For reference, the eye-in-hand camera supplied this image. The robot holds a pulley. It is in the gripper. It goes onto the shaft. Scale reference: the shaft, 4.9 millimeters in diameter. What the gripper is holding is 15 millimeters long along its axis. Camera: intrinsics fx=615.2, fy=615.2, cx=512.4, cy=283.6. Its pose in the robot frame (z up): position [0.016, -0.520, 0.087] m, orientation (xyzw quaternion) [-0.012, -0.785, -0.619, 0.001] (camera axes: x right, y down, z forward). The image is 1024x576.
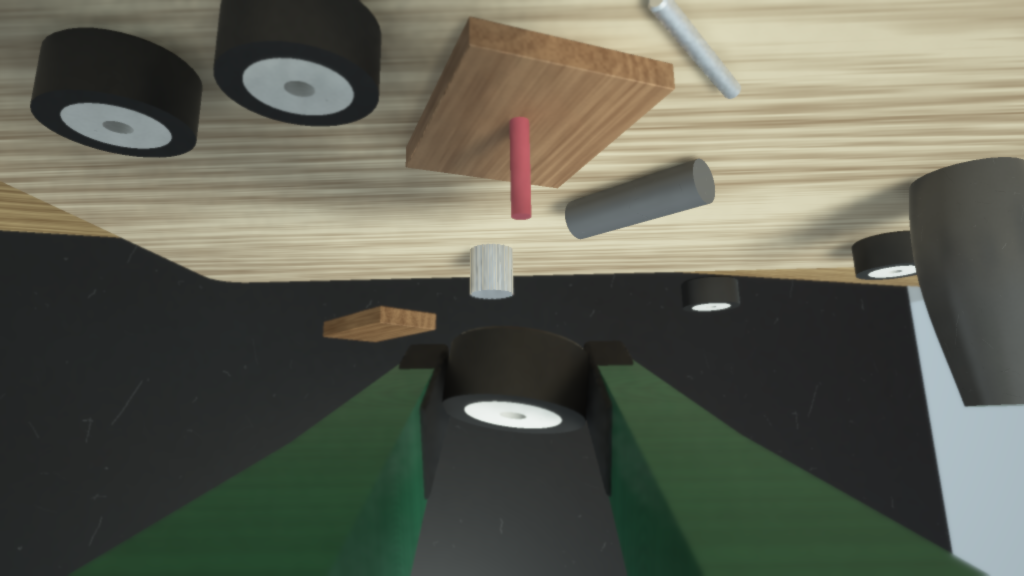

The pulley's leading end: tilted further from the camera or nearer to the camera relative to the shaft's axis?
Further

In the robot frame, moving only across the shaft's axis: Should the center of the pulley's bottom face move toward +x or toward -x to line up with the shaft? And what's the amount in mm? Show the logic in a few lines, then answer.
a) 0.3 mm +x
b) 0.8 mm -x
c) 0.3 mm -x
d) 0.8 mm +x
Move to the right ≈ 0.8 mm, along [-1.00, 0.00, 0.00]
Move further from the camera ≈ 1.4 mm, along [0.00, 1.00, 0.00]
x: 0.8 × -1.0 + 1.4 × 0.0 = -0.8 mm
=> b

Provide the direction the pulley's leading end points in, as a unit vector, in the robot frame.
[-0.12, 0.22, -0.97]

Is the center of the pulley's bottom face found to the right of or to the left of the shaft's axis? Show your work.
Leading end at (520, 351), shaft at (521, 216)
Gap along the axis ≈ 32.2 mm
Pushed straight on, it lands at (517, 214)
Its miss has a component of 3.5 px to the left
Scale that way ≈ 4.23 px/mm
Offset = 3.5 / 4.23 = 0.8 mm
=> Left

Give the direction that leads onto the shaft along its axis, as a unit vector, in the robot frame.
[0.00, 0.00, -1.00]

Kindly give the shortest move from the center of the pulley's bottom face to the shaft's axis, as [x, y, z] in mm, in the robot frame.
[-0.8, 1.4, 0.0]

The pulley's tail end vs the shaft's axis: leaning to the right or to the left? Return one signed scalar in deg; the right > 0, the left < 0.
-7

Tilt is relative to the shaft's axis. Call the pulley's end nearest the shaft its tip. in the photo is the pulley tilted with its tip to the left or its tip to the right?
right

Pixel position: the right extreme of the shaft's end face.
(531, 216)

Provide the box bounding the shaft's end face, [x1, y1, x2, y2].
[511, 213, 531, 220]

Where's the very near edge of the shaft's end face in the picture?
(521, 213)

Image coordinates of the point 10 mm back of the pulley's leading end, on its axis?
(515, 395)

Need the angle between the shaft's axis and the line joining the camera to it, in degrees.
70 degrees

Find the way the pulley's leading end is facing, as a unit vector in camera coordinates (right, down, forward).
[0.11, -0.89, 0.44]

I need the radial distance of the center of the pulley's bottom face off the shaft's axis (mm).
1.6 mm
